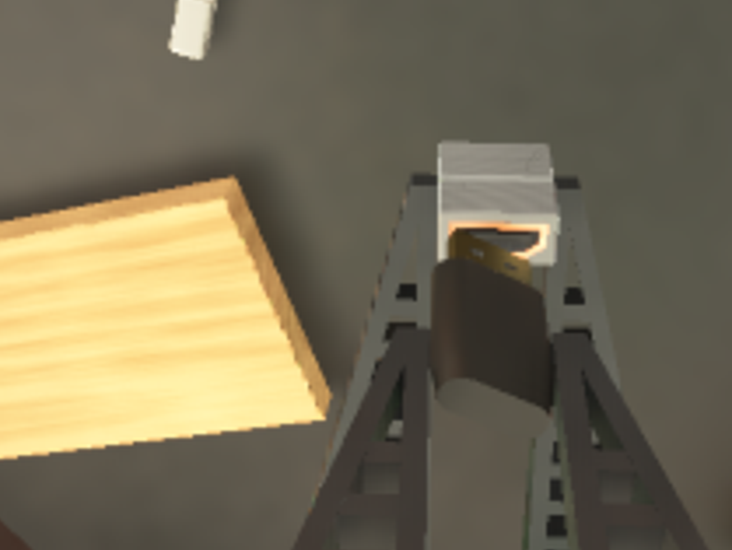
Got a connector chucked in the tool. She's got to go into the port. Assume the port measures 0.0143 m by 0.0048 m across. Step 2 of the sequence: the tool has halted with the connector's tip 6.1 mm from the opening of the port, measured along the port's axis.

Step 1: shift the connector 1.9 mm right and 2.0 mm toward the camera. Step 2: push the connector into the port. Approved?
Not yet. That move goes the wrong way. Turn the connector 27° counterclockwise, as seen from its rear end. Move the connector 1.9 mm right and 2.0 mm away from the camera. Then slide it straight in.
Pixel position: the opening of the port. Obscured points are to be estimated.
(497, 239)
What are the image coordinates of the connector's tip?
(486, 253)
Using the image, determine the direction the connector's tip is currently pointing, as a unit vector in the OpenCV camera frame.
[0.06, -0.56, 0.82]
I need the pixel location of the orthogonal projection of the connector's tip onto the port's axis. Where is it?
(498, 262)
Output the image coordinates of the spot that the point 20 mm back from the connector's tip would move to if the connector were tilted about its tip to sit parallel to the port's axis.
(490, 334)
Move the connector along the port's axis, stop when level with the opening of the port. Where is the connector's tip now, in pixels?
(485, 231)
